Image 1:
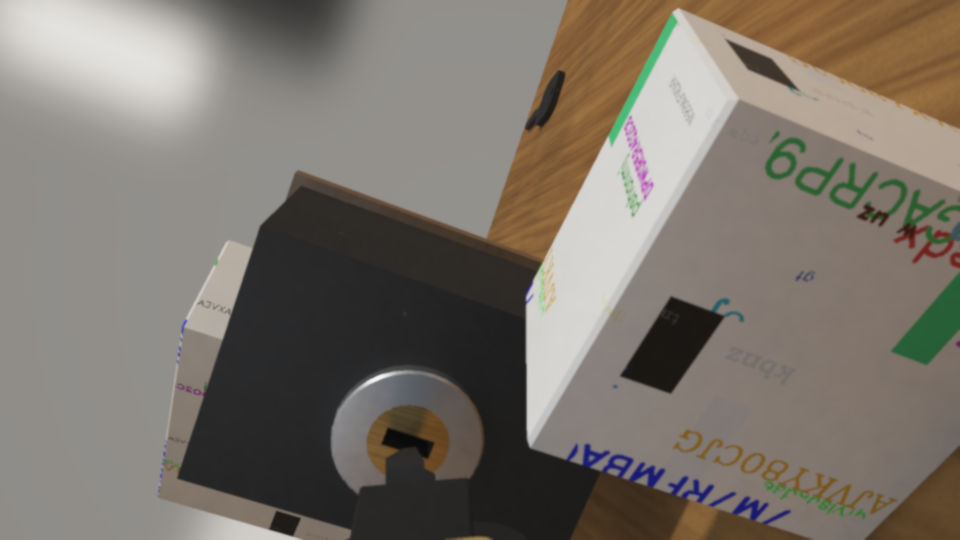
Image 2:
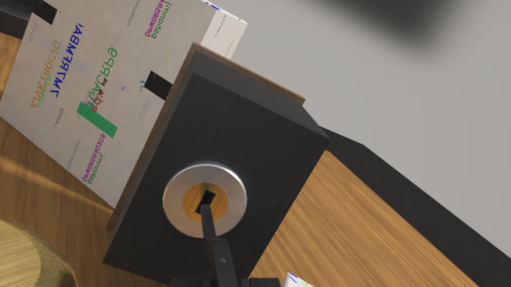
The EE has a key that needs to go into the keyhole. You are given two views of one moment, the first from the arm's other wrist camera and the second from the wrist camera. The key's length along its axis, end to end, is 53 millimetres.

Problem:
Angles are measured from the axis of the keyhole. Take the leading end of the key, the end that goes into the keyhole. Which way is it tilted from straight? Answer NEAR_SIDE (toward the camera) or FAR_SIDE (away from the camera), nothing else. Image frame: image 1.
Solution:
FAR_SIDE

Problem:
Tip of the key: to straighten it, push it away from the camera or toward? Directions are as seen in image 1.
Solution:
Toward

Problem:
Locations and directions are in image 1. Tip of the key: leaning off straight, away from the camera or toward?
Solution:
Away

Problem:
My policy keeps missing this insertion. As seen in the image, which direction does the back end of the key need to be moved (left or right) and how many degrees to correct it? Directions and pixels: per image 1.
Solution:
Left, 2 degrees

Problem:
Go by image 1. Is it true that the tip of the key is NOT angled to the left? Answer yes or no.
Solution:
no

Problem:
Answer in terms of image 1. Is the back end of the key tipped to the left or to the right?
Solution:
right

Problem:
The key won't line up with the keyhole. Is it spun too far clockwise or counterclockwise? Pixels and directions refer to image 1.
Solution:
It's spun 25° too far counterclockwise.

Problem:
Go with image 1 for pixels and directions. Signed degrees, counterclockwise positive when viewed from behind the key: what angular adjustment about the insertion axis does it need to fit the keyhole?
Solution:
-25

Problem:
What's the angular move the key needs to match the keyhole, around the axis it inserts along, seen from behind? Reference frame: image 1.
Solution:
25 degrees clockwise
